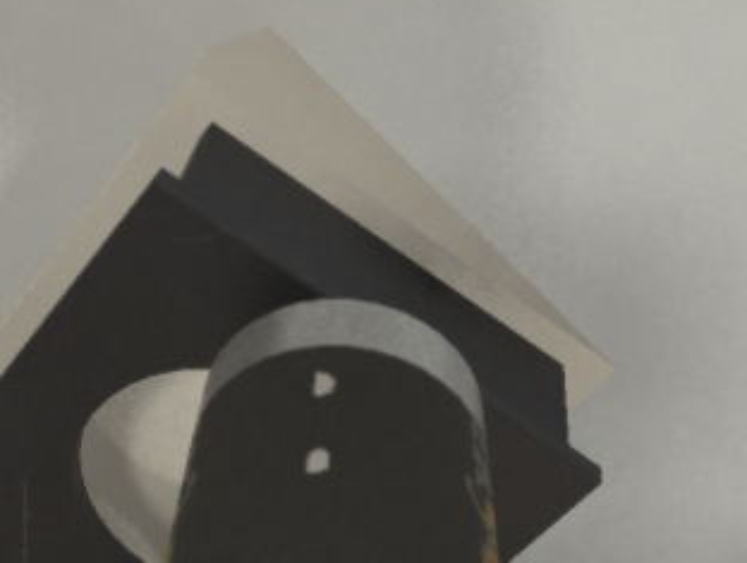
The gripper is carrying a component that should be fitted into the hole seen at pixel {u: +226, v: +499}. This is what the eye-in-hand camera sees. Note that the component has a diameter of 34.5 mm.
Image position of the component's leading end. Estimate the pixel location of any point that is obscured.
[342, 405]
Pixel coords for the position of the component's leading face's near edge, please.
[368, 306]
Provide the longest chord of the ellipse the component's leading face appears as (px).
245
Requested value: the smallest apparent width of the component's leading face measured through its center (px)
196
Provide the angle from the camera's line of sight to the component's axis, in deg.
41
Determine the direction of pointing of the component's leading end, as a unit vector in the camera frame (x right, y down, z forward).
[0.06, -0.37, 0.93]
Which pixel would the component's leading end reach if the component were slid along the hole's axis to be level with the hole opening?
[347, 377]
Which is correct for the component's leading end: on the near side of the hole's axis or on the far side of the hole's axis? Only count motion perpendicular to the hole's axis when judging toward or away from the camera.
near side
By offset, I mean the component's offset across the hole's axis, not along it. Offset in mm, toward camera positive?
25.6 mm
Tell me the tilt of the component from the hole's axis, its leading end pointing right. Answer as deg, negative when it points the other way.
-5
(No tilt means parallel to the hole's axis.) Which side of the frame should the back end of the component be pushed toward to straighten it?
Left
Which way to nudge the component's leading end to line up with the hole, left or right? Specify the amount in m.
0.0118 m left
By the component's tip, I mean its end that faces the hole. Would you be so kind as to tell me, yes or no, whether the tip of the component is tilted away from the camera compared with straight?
Yes
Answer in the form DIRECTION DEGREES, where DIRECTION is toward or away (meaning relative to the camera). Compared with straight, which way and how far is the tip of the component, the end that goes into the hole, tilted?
away 2
